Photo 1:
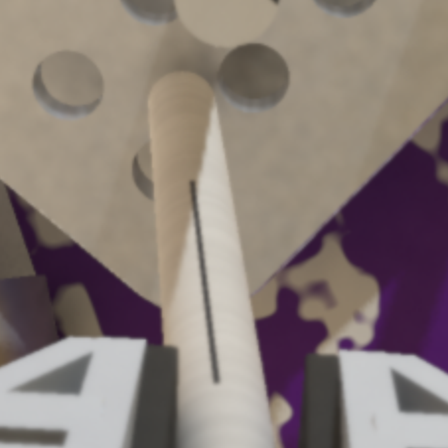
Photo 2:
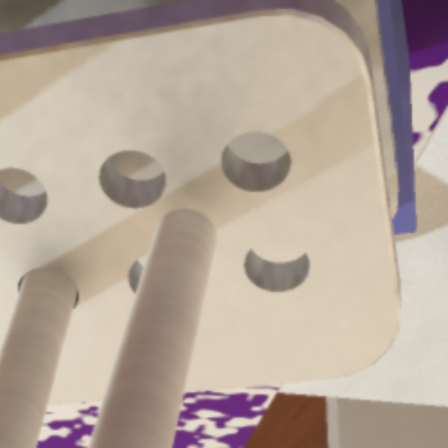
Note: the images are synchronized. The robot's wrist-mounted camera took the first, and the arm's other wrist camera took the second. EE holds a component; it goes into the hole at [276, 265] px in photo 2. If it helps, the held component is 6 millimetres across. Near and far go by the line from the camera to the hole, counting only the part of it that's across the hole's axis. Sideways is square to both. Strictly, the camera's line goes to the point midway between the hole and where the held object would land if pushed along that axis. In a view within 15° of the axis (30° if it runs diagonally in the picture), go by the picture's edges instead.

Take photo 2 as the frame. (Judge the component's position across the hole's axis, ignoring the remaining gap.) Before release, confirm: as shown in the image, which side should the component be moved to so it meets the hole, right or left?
Right
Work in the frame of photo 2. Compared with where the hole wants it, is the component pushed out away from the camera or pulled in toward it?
Pulled in
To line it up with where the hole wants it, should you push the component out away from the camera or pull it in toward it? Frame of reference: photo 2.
Push out
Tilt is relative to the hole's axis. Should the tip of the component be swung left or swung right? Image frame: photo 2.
It should be swung left.
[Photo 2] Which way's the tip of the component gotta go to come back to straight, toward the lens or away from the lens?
Toward
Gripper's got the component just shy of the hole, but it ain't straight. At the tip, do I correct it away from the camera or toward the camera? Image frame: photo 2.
Toward
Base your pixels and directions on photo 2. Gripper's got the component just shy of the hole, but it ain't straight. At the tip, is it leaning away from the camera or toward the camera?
Away
